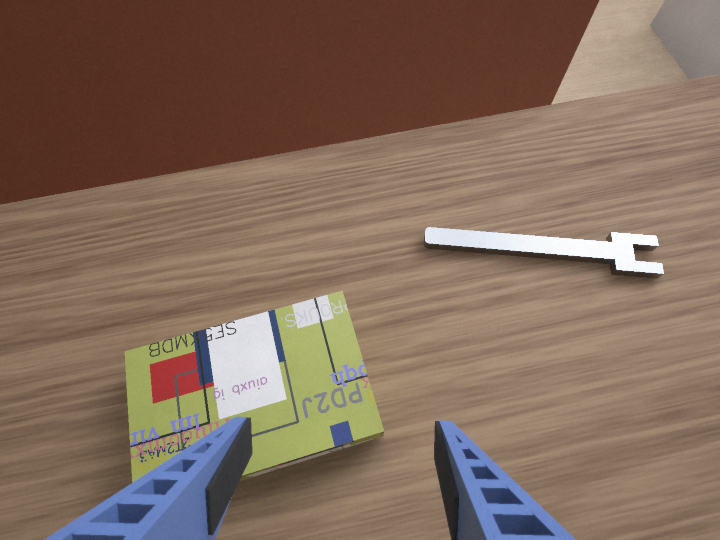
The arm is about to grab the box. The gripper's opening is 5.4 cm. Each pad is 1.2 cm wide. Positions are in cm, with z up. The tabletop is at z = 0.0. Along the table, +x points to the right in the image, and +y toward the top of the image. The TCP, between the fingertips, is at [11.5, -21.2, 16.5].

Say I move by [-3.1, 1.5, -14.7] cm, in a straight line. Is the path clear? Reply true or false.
false

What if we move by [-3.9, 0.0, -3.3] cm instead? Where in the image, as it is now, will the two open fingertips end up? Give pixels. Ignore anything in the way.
[168, 444] and [315, 447]

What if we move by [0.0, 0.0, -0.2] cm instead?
[253, 436] and [433, 439]

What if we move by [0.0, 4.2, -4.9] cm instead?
[290, 345] and [413, 346]

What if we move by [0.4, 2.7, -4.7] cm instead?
[295, 377] and [424, 379]

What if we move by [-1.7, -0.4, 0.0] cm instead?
[194, 448] and [377, 452]

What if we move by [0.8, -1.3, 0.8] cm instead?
[268, 483] and [471, 489]

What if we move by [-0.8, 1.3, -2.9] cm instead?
[253, 406] and [399, 409]

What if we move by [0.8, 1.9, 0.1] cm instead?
[283, 370] and [456, 372]
